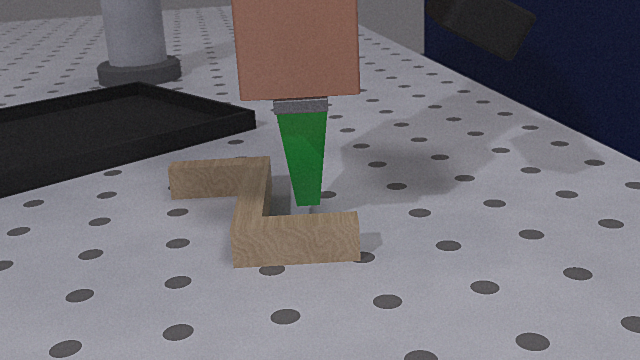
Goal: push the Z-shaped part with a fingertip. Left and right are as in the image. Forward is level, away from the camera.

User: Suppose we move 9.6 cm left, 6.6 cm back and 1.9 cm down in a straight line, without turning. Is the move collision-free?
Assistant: No.
